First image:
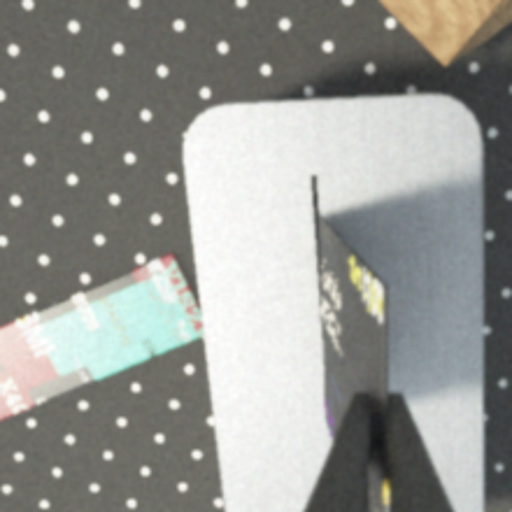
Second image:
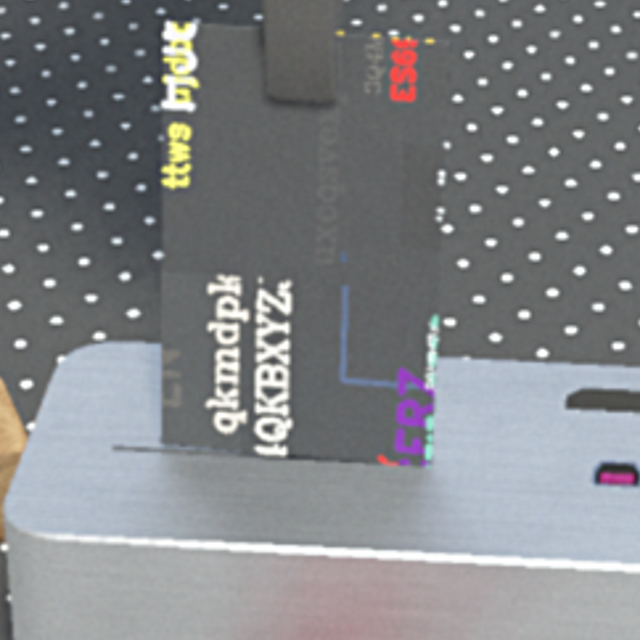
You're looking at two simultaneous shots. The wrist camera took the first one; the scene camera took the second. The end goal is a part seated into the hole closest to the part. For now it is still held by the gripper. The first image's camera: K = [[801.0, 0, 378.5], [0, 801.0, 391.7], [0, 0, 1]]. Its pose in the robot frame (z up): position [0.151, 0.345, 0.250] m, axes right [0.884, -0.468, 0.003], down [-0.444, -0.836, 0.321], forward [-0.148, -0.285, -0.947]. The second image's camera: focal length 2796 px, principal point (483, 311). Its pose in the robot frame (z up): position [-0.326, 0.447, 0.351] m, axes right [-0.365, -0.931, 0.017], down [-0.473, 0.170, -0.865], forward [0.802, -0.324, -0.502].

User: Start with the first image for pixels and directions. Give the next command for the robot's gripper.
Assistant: Swing the part's tail end 10° left, pivoting on its leading end. Twist it 2° counterclockwise, as seen from its tail end. Move the part 9 mm up in the image. Then slide it straight in.

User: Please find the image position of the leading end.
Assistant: (323, 322)

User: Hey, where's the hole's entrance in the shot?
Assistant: (321, 285)

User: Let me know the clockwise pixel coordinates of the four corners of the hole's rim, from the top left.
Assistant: (310, 177), (317, 177), (331, 385), (325, 385)

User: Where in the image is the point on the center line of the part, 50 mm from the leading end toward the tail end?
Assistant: (351, 383)

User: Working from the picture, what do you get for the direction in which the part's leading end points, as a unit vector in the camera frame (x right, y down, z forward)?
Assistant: [-0.18, -0.33, 0.93]

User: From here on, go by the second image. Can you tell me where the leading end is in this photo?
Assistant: (295, 455)

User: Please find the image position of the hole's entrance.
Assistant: (248, 455)

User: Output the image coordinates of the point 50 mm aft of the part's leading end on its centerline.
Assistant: (302, 214)

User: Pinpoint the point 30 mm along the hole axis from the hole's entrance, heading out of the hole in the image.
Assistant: (244, 324)

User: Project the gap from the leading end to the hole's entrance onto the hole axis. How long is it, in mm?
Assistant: 0 mm

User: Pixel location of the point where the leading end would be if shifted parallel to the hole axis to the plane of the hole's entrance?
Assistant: (295, 457)

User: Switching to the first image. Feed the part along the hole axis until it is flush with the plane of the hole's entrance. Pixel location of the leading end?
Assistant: (323, 321)

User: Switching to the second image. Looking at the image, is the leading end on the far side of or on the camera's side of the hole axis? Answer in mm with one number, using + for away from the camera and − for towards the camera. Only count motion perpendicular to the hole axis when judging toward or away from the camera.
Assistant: -1

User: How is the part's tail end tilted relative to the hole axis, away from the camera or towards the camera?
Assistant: Away

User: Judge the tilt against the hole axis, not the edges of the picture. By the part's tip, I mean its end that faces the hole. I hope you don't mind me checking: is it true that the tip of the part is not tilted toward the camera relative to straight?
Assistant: No
